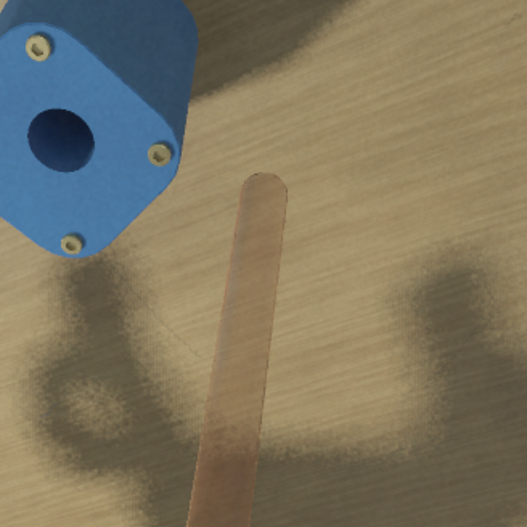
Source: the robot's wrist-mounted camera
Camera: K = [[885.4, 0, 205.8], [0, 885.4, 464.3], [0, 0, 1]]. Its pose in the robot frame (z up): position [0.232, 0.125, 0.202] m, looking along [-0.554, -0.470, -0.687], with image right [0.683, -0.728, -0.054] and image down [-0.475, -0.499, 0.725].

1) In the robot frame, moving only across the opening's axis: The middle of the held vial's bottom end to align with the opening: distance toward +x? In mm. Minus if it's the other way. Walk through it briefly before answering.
Move to the right ≈ -36.5 mm, along [0.52, -0.85, 0.00]
Move away from the viewer ≈ 4.1 mm, along [-0.85, -0.52, 0.00]
x: -36.5 × 0.52 + 4.1 × -0.85 = -22.5 mm
Answer: -22.5
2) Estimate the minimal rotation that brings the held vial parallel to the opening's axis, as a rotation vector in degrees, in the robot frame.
[-4, 10, 0]
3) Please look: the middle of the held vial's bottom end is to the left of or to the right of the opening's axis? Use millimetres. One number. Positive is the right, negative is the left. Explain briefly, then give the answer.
Tip at (264, 190), opening at (61, 141)
Gap along the axis ≈ 9.2 mm
Pushed straight in, it lands at (265, 163)
Its miss has a component of 204.8 px to the right
Scale that way ≈ 5.62 px/mm
Offset = 204.8 / 5.62 = 36.4 mm
Answer: 36.4
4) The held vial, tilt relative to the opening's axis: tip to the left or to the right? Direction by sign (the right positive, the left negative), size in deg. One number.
2
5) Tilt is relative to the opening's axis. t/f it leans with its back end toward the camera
false
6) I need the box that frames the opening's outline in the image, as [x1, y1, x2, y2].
[27, 108, 94, 172]
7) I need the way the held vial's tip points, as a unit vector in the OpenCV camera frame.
[0.13, -0.83, 0.55]
